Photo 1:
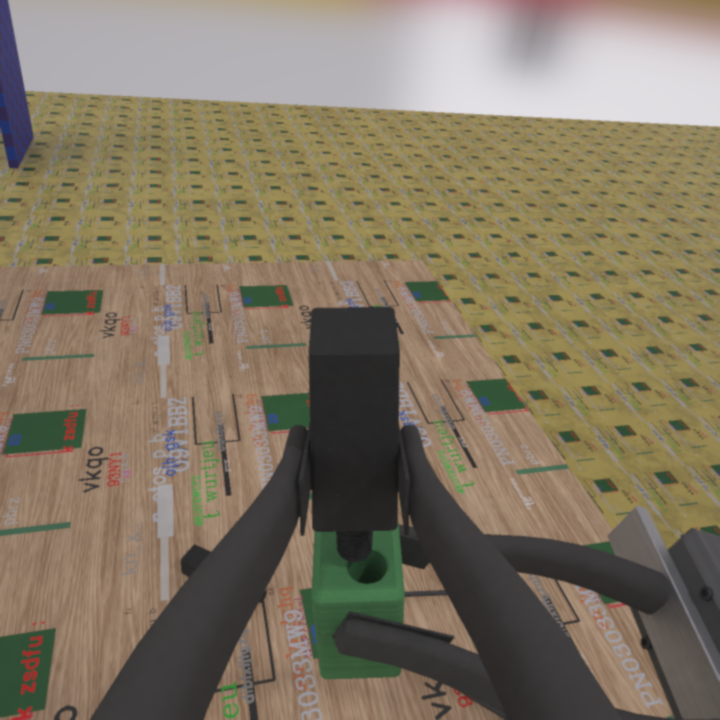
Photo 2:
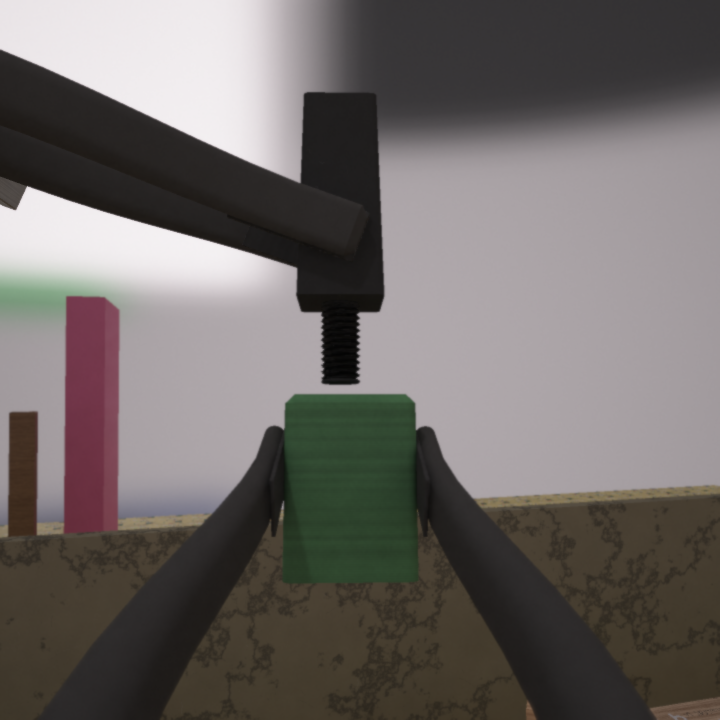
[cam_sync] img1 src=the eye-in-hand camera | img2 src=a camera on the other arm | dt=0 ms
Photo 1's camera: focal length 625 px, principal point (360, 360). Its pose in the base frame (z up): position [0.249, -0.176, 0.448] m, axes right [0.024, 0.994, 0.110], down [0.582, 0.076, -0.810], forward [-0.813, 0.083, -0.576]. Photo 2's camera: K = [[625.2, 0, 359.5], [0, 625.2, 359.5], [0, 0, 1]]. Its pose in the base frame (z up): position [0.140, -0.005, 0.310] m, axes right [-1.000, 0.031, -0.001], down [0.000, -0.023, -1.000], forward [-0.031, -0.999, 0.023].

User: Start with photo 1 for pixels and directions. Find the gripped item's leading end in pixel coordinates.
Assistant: (354, 548)
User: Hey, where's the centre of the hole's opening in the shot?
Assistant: (367, 564)
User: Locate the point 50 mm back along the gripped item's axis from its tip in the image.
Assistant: (353, 408)
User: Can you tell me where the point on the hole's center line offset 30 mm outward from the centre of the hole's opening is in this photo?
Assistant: (365, 488)
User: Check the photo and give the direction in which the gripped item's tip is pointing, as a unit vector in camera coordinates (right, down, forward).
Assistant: [0.00, 0.81, 0.58]
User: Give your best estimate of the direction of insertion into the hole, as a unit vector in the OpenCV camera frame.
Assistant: [0.02, 0.81, 0.58]
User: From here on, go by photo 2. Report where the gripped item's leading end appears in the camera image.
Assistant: (340, 383)
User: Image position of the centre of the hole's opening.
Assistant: (328, 397)
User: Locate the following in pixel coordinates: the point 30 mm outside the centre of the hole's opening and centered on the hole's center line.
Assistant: (329, 276)
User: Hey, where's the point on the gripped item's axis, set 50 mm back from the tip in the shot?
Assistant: (340, 189)
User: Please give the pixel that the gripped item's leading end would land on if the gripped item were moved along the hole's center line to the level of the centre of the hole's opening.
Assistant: (340, 398)
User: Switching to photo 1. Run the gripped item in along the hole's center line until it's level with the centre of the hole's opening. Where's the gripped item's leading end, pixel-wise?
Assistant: (354, 556)
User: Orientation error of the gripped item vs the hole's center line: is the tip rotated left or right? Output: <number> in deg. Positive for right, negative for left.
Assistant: -1
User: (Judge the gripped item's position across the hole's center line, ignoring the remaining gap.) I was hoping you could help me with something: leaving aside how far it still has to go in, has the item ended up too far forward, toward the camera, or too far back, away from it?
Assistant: back
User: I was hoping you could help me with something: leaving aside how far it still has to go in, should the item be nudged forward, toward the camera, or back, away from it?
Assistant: forward
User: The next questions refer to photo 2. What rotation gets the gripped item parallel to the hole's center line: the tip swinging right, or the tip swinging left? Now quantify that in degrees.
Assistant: 0 deg
